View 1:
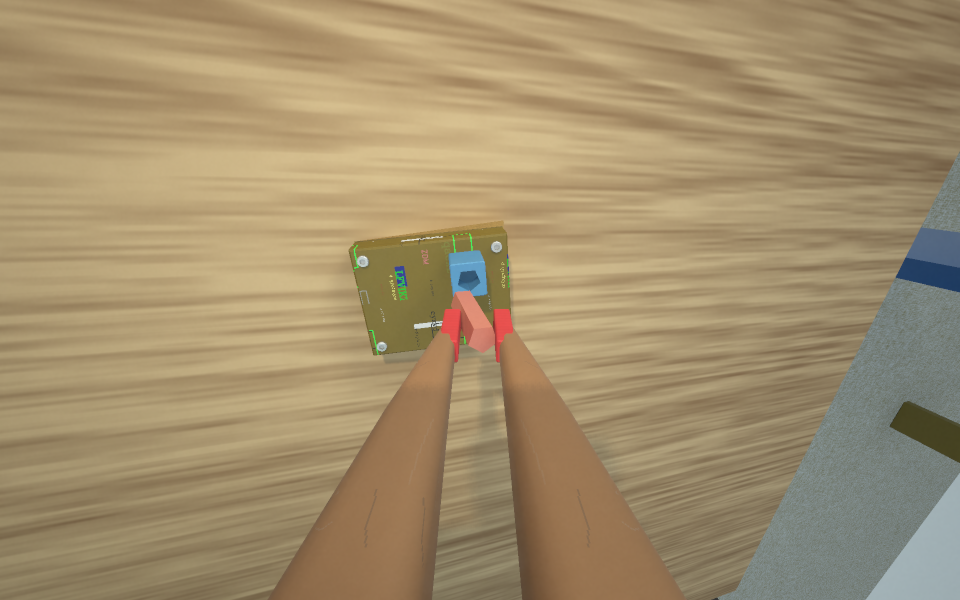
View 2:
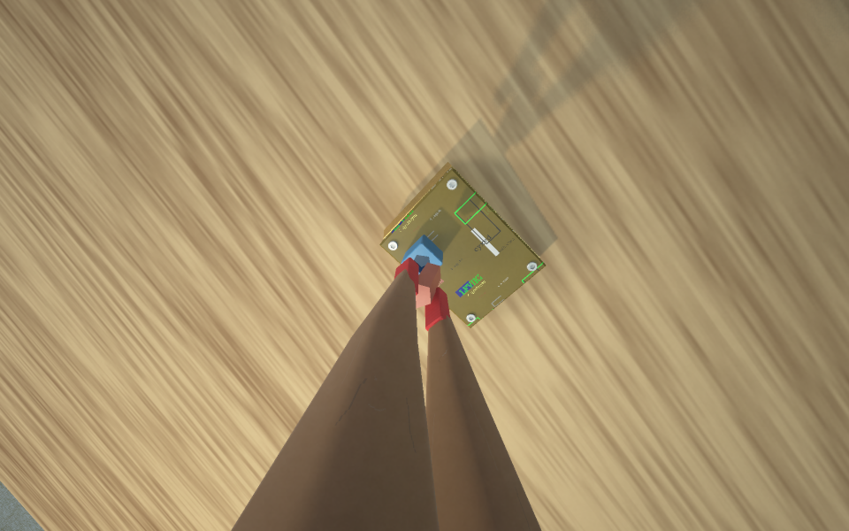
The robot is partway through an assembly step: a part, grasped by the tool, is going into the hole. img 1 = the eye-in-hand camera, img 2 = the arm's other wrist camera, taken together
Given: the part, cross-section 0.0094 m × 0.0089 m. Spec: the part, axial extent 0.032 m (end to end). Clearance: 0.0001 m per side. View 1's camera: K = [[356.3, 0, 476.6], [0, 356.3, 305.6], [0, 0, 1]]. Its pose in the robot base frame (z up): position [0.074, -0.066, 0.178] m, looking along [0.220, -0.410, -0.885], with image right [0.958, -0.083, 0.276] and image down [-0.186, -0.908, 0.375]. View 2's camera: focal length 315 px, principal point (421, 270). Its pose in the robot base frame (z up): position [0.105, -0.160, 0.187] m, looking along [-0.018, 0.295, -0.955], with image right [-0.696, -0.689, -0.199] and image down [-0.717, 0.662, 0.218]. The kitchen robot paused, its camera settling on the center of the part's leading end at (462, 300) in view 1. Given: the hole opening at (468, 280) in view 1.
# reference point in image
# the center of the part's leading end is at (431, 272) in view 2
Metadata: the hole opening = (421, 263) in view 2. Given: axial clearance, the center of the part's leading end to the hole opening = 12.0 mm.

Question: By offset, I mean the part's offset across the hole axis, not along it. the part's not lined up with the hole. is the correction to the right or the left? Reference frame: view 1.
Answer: to the right
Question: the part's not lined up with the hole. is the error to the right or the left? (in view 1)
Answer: to the left
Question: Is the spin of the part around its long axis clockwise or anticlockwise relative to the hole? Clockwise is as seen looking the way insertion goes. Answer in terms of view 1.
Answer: Clockwise
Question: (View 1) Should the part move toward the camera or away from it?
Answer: toward
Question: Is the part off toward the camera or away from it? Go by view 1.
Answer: away
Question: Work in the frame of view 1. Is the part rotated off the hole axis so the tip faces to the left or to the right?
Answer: Left
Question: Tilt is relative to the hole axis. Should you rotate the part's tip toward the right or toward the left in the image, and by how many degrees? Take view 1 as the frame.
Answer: Toward the right, 8°
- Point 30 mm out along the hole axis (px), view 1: (475, 309)
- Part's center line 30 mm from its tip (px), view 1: (481, 336)
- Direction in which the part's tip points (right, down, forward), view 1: [-0.23, -0.38, 0.89]
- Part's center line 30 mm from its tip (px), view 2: (420, 293)
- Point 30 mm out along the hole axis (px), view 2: (416, 288)
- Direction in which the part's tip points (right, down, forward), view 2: [0.17, -0.25, 0.95]
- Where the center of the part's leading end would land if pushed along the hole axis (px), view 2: (432, 263)
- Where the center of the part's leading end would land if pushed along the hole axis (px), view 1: (460, 289)
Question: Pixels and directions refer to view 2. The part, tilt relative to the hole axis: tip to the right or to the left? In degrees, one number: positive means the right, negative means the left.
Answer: 6
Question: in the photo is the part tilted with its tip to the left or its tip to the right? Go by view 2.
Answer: right
